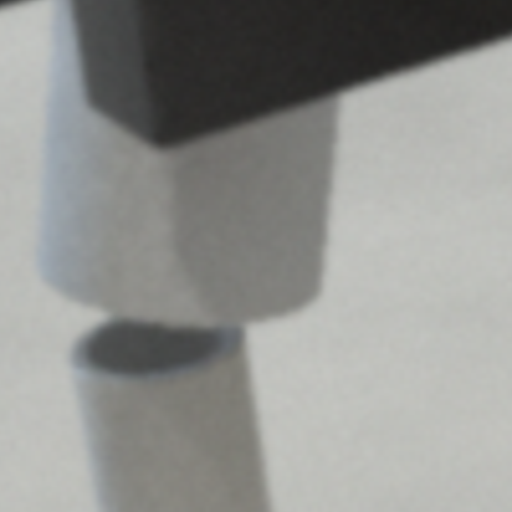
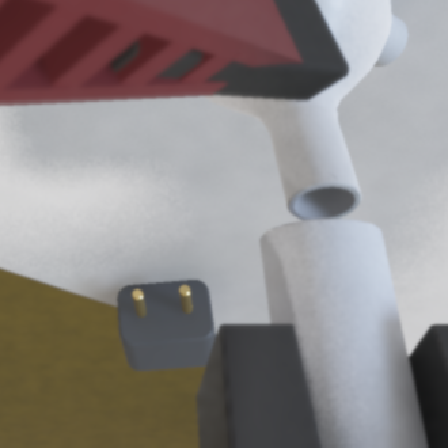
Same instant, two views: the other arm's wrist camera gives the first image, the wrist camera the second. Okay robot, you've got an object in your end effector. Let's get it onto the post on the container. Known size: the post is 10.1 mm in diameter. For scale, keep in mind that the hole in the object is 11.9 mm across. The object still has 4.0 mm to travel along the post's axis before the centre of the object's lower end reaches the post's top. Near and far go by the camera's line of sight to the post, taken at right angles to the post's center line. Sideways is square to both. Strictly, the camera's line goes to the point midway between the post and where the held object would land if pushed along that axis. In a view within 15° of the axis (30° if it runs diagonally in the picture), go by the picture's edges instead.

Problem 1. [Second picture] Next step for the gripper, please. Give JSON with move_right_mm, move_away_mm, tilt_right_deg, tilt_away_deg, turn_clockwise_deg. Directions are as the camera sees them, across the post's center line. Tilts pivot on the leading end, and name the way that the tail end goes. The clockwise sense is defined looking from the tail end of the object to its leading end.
{"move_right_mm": 1.8, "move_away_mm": -0.8, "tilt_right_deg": 5, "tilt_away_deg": -13, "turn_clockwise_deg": 0}
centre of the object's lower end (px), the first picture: (179, 278)
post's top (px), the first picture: (156, 341)
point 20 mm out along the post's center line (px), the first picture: (101, 11)
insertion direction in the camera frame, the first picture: [0.09, 0.89, 0.46]
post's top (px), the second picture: (324, 203)
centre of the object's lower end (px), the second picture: (319, 235)
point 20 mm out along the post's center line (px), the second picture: (366, 351)
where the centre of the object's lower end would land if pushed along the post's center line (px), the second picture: (312, 209)
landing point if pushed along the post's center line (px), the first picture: (190, 342)
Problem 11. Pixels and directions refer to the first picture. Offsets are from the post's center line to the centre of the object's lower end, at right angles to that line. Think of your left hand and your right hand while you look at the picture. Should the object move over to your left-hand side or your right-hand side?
It should move over to the left-hand side.
